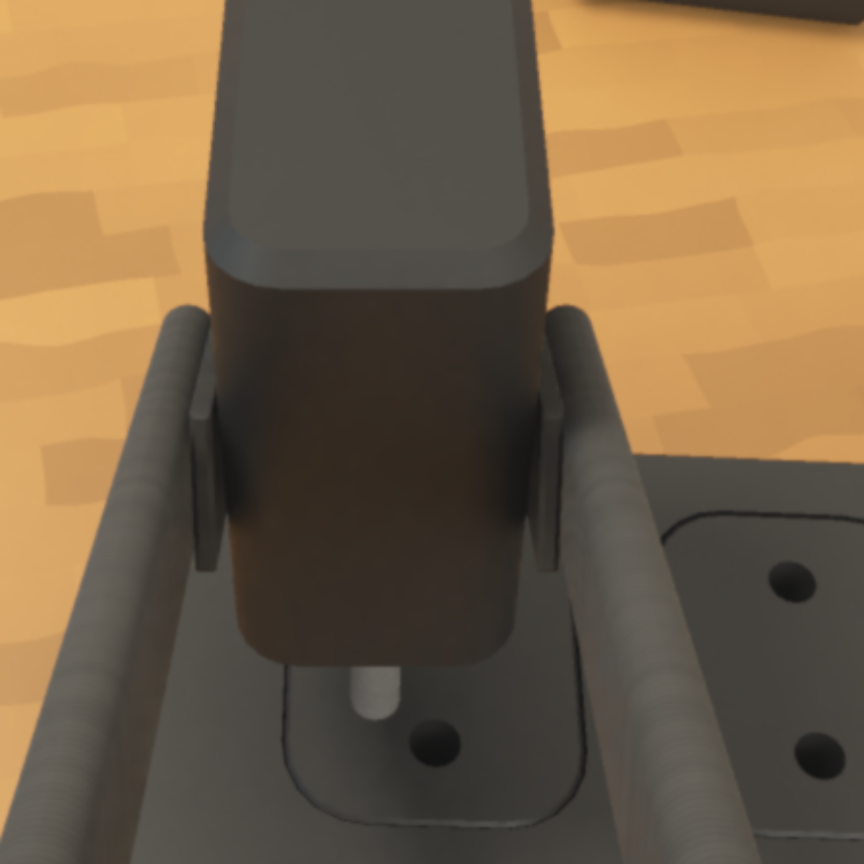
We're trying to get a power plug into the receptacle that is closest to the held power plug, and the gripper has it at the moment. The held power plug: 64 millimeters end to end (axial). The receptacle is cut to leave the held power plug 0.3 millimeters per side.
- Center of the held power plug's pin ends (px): x=375, y=616
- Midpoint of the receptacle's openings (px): x=433, y=652
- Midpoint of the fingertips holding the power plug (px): x=376, y=371
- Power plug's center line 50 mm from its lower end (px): x=377, y=229
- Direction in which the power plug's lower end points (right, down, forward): [0.00, 0.69, 0.72]
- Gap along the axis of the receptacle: 3.9 mm
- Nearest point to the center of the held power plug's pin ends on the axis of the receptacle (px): x=437, y=632
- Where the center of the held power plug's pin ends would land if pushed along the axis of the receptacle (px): x=372, y=636

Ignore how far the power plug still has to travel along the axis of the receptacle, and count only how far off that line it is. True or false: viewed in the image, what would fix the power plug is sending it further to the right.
True

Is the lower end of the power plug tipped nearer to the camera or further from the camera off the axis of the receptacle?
Nearer

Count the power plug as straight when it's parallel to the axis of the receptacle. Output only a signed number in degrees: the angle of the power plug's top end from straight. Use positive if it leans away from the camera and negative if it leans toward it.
4.7

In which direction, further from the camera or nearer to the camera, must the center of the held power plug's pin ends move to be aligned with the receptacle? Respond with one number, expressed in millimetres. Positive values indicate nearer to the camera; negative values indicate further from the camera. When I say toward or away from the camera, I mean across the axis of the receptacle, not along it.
0.6

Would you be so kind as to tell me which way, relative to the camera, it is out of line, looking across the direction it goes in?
Away from the camera

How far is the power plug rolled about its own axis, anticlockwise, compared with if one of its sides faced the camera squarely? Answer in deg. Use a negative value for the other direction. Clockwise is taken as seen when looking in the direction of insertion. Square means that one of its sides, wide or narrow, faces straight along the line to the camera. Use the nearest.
0.3

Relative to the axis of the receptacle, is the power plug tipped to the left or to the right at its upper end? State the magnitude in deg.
Left, 4.3 degrees
